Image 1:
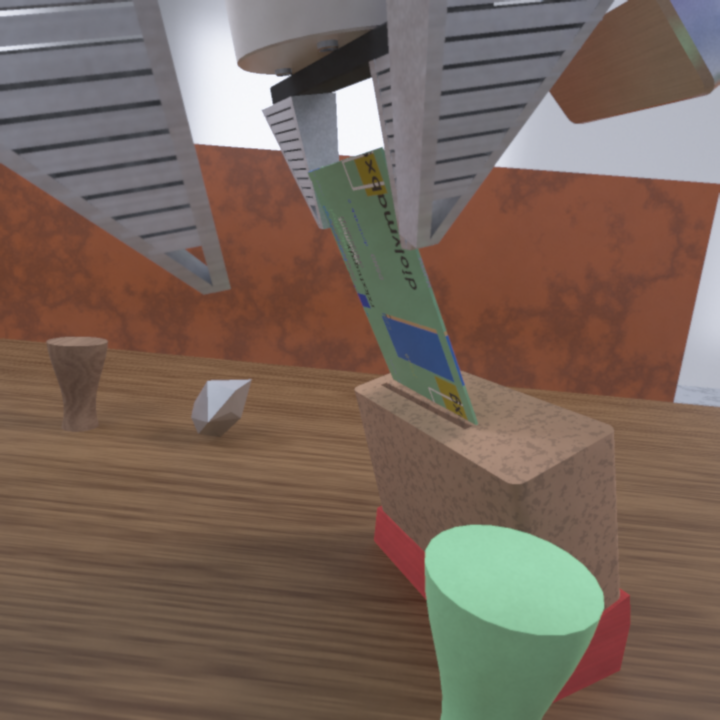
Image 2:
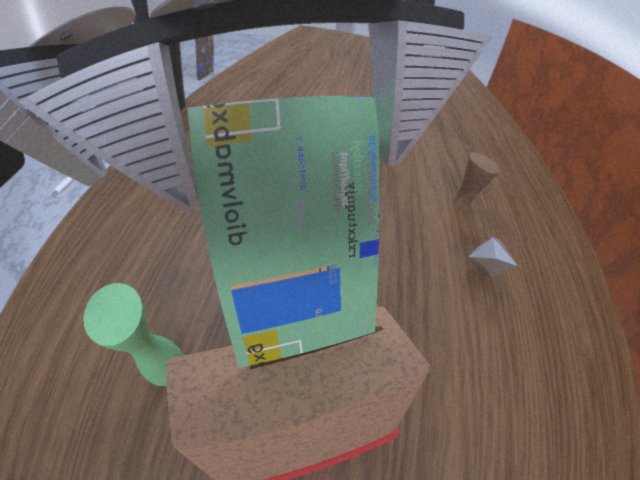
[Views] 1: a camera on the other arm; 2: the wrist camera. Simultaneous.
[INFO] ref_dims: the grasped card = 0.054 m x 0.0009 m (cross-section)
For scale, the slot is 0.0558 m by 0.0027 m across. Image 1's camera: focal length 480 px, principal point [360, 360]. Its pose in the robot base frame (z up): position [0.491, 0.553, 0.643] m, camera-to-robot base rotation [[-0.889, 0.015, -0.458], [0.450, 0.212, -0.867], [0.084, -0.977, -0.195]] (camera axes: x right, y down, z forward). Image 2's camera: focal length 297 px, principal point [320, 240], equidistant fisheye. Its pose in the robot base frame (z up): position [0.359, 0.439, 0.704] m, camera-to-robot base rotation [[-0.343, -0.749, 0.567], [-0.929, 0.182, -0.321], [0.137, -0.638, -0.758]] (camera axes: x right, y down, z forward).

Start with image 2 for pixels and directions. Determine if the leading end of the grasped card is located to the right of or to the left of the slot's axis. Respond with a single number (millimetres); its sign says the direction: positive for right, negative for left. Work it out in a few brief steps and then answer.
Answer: Tip at [310, 350], slot at [320, 347]
Gap along the axis ≈ 2.2 mm
Pushed straight in, it lands at [310, 353]
Its miss has a component of 10.1 px left
Scale that way ≈ 2.62 px/mm
Offset = 10.1 / 2.62 = 3.9 mm
=> -3.9

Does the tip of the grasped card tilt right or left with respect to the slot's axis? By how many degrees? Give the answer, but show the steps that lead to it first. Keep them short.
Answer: Tip at [310, 350]
50 mm back along its center line: [298, 222]
If it were straight, that would be at [309, 236]
The difference has a component of 13.0 px left
At about 3.57 px/mm, that's 13.0 / 3.57 = 3.6 mm
Its tail end leans asin(3.6 / 50) = 4° that way, so its tip points right
=> 4° right

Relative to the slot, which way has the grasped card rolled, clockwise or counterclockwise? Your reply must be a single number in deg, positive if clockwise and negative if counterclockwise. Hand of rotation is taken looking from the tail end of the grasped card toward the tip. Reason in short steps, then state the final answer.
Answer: Across its tip, its midline runs from [242, 366] to [371, 332]
Matched to the slot, that would run from [243, 368] to [370, 331]
So it's rolled about 2° clockwise
=> +2

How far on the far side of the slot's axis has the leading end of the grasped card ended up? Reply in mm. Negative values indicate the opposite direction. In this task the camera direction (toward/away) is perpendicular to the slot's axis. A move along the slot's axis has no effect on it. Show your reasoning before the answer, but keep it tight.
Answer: Image 2: tip at [310, 350], slot at [320, 347]
Image 1: tip at [430, 399], slot at [420, 402]
Let g be the gap along the axis, d the offset away from image 2's camera, and s the offset to the right in image 2
s ≈ -3.9 mm
In image 2 it looks -1.4 mm out along the axis: 0.6 g + 0.8 d + 0.02 s = -1.4
In image 1 it looks 0.5 mm out along the axis: 0.9 g - 0.06 d + 0.43 s = 0.5
Solving: g = 2.2 mm, d = -3.3 mm
=> -3.3

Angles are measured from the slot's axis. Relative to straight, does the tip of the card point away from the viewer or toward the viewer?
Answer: toward

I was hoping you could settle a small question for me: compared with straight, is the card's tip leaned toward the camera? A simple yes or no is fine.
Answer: Yes
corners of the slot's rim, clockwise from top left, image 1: [380, 384], [385, 382], [471, 425], [465, 428]
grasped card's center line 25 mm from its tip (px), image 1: [407, 340]
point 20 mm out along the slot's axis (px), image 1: [410, 352]
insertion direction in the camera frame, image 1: [0.21, 0.92, 0.33]
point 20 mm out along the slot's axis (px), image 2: [321, 312]
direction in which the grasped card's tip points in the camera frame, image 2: [0.05, 0.93, 0.38]
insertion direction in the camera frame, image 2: [-0.02, 0.84, 0.53]
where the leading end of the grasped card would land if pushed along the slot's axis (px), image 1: [431, 404]

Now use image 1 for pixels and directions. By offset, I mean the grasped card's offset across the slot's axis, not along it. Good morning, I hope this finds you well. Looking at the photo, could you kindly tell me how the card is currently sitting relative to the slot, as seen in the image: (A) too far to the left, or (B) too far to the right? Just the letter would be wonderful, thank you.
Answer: B

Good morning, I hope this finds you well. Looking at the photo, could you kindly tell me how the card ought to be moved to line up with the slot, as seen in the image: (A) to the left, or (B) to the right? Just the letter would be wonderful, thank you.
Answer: A
